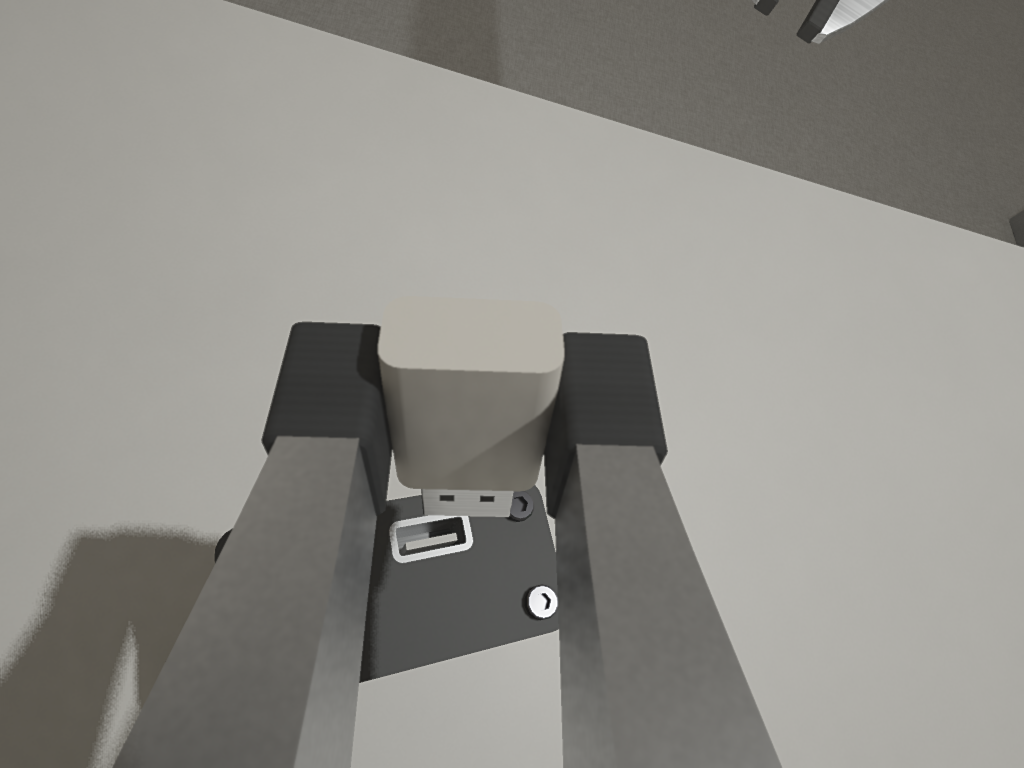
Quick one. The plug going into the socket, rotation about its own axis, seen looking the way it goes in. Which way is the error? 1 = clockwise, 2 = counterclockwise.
1
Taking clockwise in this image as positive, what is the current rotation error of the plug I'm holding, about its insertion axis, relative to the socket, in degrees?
+15°
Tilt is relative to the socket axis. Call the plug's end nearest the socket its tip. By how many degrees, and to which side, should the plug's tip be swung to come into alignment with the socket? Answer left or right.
11 degrees, left
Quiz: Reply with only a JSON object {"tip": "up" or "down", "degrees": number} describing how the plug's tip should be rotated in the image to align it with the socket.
{"tip": "up", "degrees": 12}
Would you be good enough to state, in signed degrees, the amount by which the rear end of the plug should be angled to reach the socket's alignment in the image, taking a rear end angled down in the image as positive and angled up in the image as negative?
+12°
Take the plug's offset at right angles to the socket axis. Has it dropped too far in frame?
Yes
